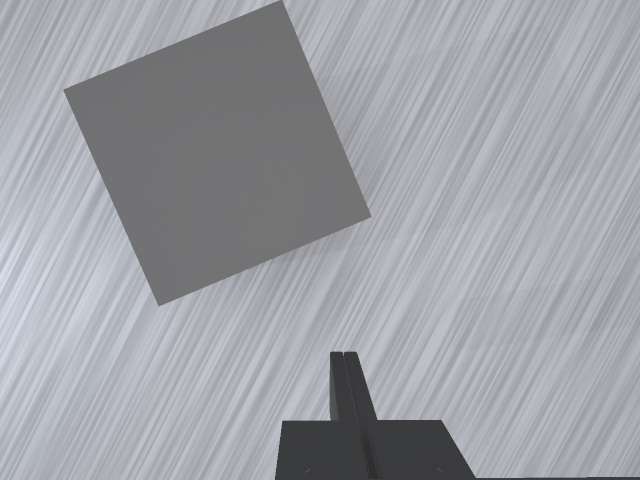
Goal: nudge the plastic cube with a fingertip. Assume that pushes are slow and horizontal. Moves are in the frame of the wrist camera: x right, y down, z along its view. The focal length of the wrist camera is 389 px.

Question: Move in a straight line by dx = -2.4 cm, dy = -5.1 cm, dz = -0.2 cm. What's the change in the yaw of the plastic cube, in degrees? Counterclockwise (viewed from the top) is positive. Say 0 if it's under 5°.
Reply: 0

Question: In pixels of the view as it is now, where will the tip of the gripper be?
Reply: (260, 209)
